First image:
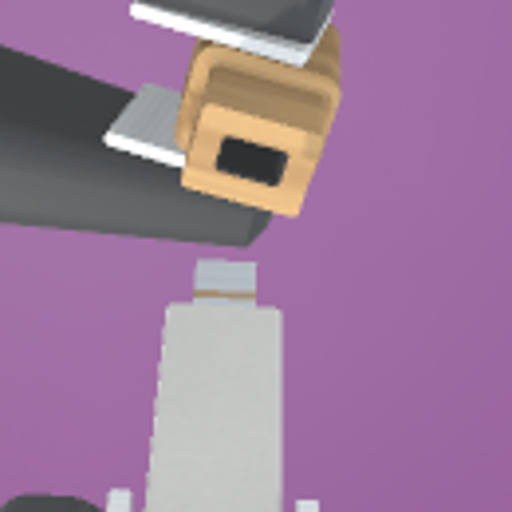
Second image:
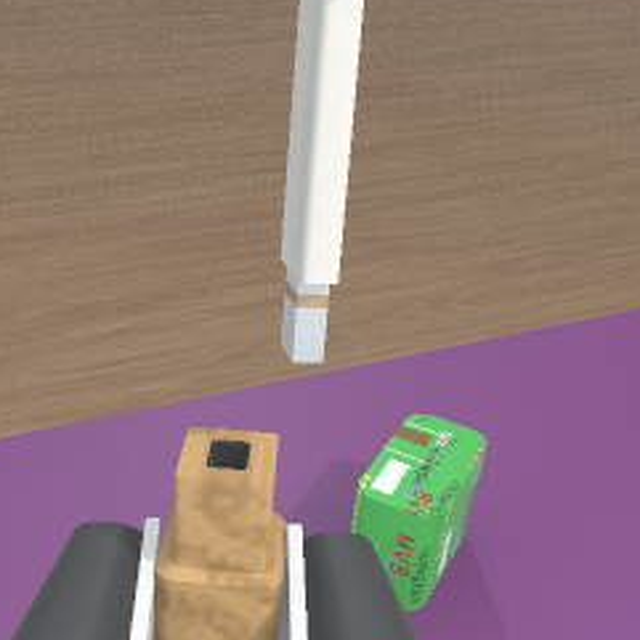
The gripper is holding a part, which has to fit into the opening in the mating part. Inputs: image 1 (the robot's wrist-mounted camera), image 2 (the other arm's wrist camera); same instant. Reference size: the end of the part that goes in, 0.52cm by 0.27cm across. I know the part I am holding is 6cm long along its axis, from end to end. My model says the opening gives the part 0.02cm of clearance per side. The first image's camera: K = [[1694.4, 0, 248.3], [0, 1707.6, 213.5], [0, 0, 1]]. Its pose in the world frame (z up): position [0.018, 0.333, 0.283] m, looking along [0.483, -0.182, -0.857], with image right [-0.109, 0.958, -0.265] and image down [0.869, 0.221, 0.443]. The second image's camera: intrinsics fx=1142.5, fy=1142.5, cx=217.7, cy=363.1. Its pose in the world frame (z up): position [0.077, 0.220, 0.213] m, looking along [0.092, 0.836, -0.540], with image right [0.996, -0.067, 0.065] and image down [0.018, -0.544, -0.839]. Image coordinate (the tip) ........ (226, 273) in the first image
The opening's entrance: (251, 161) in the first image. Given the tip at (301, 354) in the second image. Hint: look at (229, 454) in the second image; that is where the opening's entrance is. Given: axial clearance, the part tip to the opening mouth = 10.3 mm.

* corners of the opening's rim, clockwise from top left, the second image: (214, 440), (248, 443), (244, 468), (208, 465)
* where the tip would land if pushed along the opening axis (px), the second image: (293, 459)
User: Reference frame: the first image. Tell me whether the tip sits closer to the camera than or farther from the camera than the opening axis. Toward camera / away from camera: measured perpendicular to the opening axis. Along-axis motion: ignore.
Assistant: farther
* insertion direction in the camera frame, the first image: [0.05, -0.48, 0.88]
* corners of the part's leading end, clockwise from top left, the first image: (196, 258), (257, 261), (255, 289), (195, 285)
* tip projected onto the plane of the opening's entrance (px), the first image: (233, 216)
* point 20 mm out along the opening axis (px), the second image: (241, 243)
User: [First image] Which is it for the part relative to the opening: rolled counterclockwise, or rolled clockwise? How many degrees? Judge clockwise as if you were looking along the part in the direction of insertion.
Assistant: counterclockwise, 13 degrees
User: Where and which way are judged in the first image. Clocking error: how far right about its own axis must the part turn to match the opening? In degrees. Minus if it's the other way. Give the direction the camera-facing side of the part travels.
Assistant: 13
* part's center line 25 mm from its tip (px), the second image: (325, 64)
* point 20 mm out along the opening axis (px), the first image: (239, 274)
